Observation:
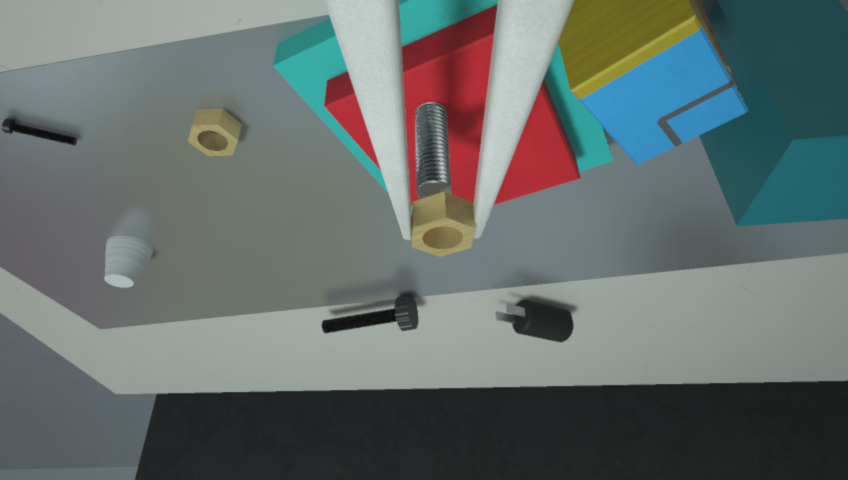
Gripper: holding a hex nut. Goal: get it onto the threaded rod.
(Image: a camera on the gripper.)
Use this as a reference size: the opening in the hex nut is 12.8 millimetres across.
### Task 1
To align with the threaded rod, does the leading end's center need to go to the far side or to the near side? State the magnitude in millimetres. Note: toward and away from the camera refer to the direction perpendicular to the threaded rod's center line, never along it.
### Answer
0 mm
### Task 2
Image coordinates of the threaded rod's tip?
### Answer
[433, 192]
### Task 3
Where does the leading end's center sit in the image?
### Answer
[441, 212]
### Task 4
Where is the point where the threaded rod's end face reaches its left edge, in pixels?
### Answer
[416, 193]
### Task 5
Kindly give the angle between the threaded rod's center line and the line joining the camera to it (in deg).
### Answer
51°
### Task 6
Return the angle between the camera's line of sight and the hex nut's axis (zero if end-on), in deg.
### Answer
54°
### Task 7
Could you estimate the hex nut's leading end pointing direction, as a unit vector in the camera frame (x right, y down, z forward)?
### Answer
[-0.02, -0.83, 0.56]
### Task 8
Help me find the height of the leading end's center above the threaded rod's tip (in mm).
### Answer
8 mm
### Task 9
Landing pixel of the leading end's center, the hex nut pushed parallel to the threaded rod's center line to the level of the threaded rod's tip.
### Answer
[440, 191]
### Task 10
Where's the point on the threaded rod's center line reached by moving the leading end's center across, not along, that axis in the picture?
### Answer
[434, 213]
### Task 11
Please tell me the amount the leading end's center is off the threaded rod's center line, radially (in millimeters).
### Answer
2 mm
